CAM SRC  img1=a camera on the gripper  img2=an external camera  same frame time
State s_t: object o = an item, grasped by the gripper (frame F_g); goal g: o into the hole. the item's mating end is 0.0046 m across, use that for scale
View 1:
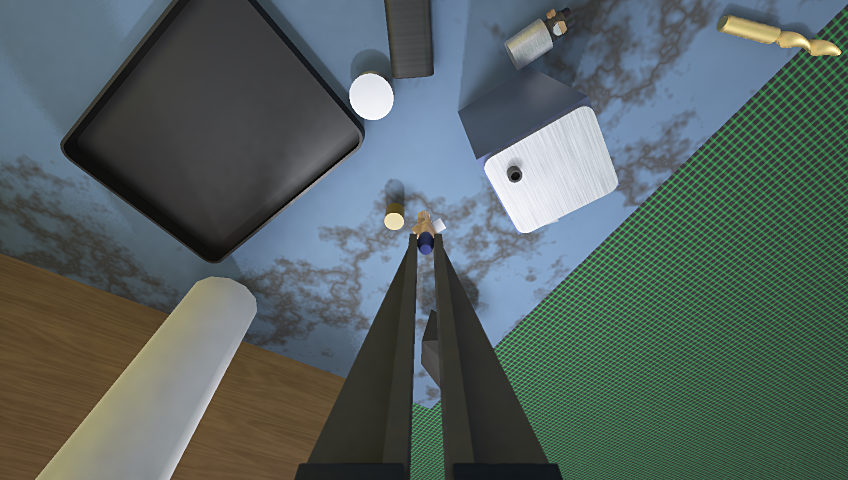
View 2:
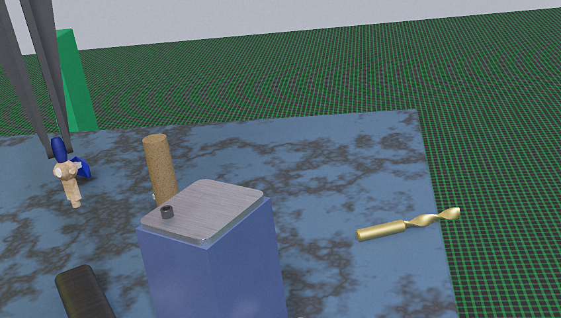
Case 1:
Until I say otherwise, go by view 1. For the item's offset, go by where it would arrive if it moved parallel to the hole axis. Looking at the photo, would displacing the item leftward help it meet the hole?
No
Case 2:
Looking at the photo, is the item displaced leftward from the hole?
Yes
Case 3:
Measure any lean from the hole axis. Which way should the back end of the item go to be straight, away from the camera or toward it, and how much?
Away from the camera, 8 degrees.
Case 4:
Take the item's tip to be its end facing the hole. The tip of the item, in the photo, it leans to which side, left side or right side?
left
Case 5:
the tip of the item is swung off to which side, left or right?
left
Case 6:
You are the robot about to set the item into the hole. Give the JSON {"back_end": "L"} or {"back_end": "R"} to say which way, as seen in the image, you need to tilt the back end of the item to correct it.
{"back_end": "L"}
